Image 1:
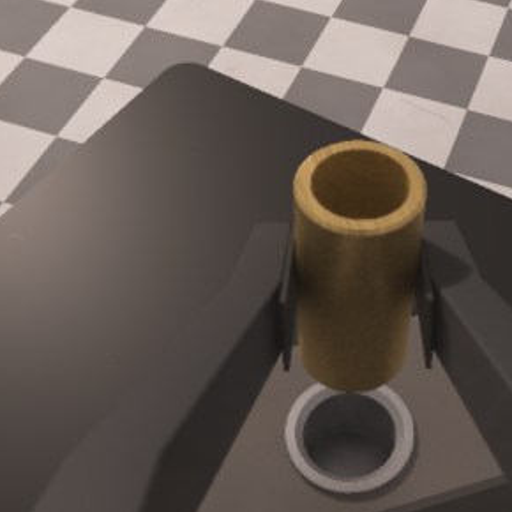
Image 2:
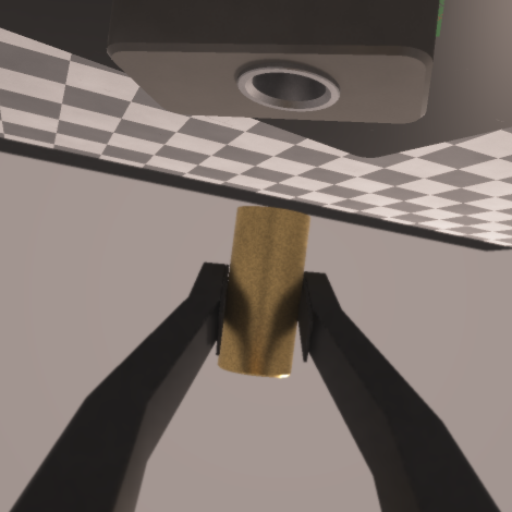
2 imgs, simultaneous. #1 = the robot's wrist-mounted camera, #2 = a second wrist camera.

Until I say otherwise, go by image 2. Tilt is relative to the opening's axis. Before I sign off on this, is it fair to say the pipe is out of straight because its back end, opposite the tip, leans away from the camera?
Yes
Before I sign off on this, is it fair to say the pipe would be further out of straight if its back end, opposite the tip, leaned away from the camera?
Yes
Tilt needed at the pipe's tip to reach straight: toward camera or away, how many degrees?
Away, 2°
